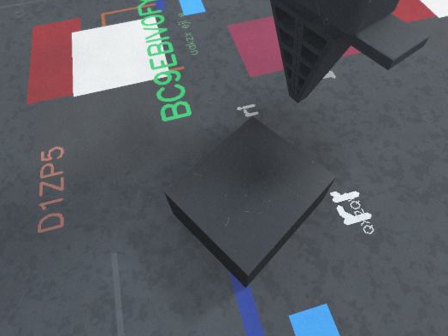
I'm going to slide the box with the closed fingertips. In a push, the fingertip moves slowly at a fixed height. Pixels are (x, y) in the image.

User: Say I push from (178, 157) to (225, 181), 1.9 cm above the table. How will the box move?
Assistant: It slides along with almost no turn.
